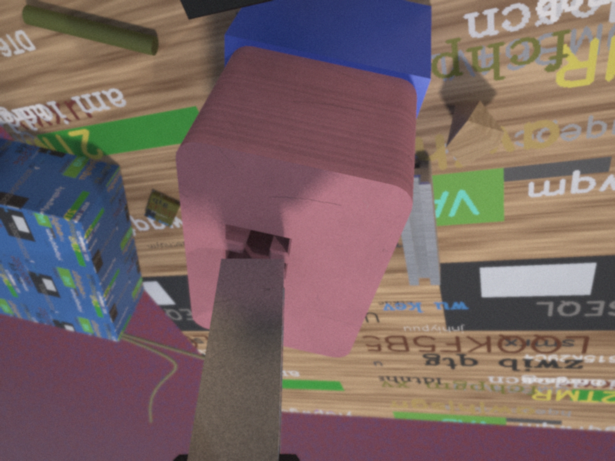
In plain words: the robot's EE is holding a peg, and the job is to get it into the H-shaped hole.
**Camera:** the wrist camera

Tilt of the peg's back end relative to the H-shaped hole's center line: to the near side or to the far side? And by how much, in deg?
8° to the near side
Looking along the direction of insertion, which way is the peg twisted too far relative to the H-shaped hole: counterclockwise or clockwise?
counterclockwise
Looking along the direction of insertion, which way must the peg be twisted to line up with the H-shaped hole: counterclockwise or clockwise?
clockwise
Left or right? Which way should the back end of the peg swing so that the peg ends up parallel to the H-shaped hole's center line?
Left
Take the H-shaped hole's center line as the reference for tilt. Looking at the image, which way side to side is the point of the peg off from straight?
Left
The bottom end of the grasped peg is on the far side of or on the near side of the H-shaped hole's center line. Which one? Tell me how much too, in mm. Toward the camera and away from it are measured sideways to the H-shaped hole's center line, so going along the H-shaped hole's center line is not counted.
0 mm
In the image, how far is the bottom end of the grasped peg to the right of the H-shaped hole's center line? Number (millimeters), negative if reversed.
2
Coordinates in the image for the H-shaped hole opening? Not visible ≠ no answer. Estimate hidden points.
(255, 252)
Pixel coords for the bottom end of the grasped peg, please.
(254, 277)
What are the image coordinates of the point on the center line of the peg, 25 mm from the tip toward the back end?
(248, 349)
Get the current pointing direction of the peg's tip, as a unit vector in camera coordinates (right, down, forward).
[-0.01, -0.67, 0.74]
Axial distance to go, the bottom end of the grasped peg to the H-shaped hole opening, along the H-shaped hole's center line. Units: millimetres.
9 mm
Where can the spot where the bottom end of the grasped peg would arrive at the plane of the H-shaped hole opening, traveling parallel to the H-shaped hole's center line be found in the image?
(261, 255)
